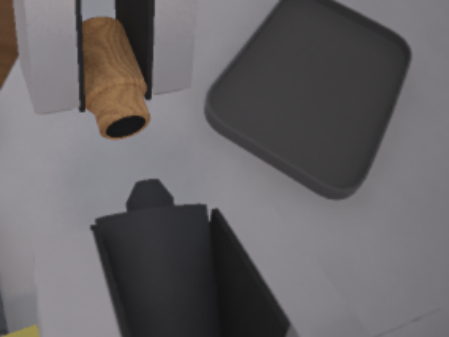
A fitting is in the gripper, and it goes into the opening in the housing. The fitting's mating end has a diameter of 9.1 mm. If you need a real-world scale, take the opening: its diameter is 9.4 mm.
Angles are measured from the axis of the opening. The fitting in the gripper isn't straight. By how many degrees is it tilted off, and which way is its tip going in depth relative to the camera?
11°, tip toward the camera
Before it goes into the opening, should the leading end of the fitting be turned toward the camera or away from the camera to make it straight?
away
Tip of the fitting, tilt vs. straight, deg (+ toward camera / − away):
11°
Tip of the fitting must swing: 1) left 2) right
1
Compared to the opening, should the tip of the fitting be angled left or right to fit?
Left.
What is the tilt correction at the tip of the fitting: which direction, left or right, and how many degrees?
Left, 11°
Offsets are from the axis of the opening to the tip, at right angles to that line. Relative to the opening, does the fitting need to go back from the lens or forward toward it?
Back from the lens, 9.3 mm.
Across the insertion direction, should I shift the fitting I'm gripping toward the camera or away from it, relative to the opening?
I should shift it away from the camera.
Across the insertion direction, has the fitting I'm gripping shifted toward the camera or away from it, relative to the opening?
It has shifted toward the camera.
